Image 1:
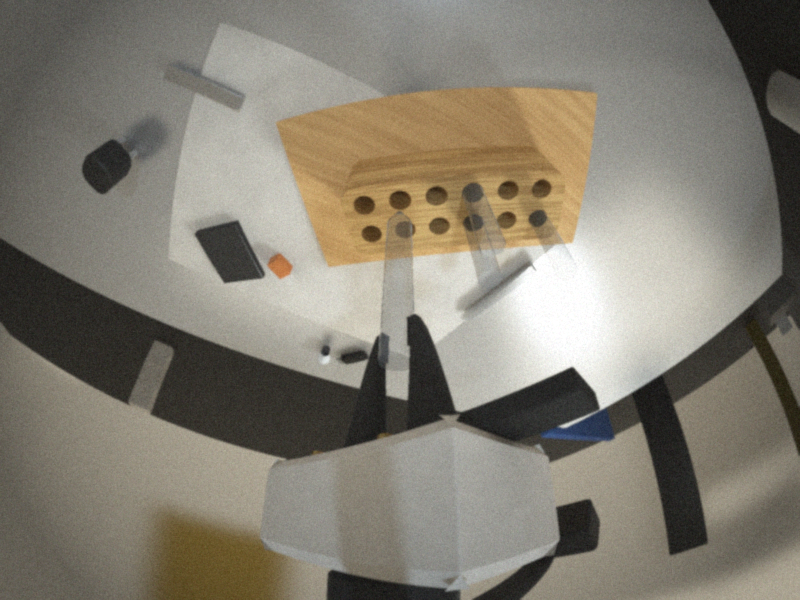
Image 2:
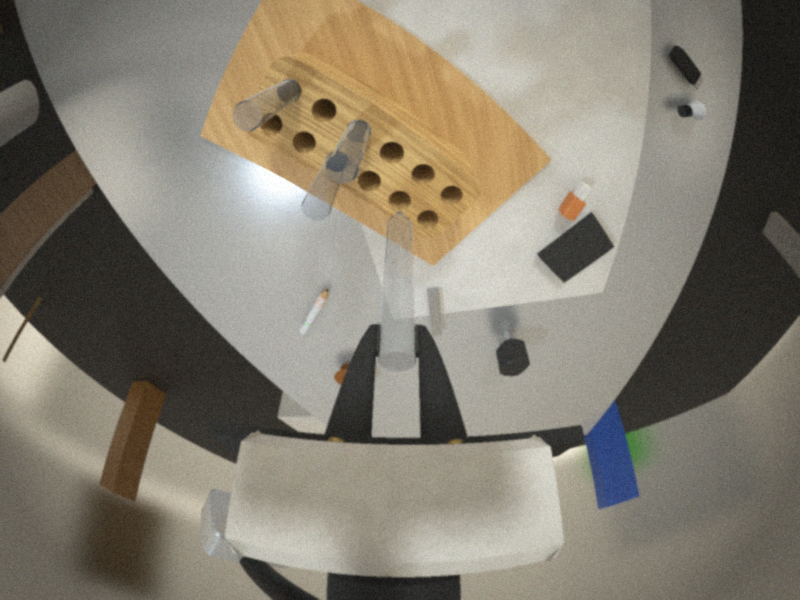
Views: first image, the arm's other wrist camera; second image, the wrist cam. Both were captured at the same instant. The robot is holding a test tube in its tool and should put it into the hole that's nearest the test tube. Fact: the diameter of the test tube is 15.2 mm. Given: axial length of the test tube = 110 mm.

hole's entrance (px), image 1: (400, 200)
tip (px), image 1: (399, 213)
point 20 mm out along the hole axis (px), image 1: (399, 215)
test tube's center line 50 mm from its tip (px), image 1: (398, 262)
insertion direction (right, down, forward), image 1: [0.01, -0.74, 0.68]
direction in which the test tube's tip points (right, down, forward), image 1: [0.01, -0.74, 0.68]
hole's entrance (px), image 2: (399, 200)
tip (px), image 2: (399, 213)
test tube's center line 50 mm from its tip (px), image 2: (398, 263)
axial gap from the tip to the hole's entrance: 17.4 mm
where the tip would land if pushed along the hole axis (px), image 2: (400, 200)
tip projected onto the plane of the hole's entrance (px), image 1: (399, 200)

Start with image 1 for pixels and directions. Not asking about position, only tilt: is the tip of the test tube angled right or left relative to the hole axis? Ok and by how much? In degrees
0°

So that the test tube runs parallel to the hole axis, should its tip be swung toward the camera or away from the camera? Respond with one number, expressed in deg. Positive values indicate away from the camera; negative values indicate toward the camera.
0
